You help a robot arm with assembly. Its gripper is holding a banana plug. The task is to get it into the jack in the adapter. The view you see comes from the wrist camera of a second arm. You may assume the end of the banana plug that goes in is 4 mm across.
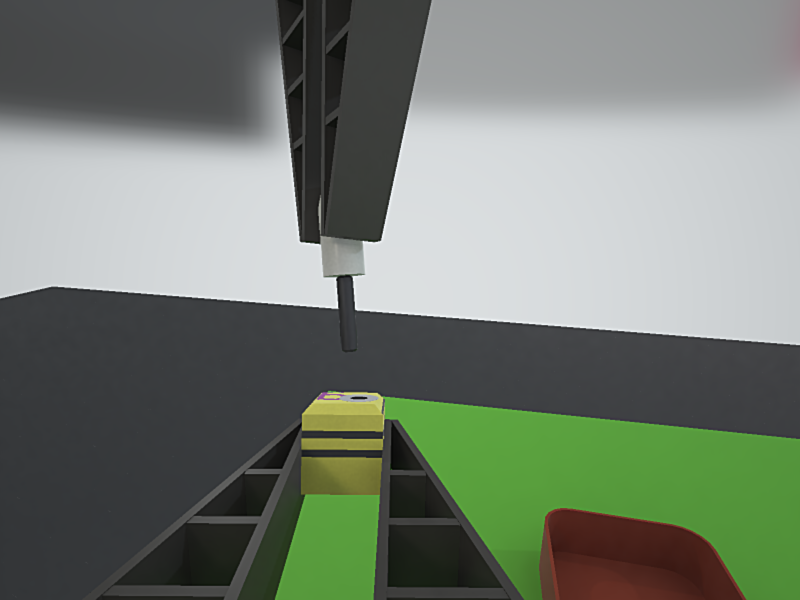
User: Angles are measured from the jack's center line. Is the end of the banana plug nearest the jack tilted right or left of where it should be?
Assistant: right

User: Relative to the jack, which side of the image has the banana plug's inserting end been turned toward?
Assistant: Right

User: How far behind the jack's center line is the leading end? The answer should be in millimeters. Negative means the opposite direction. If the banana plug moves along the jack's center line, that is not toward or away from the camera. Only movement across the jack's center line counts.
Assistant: -2.4
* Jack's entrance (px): (359, 398)
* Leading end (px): (349, 351)
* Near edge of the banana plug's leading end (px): (349, 352)
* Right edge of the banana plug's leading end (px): (355, 351)
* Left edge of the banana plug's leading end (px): (343, 352)
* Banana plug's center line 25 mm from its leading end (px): (342, 246)
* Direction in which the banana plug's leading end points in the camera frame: [0.07, 1.00, 0.00]
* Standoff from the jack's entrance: 11.5 mm
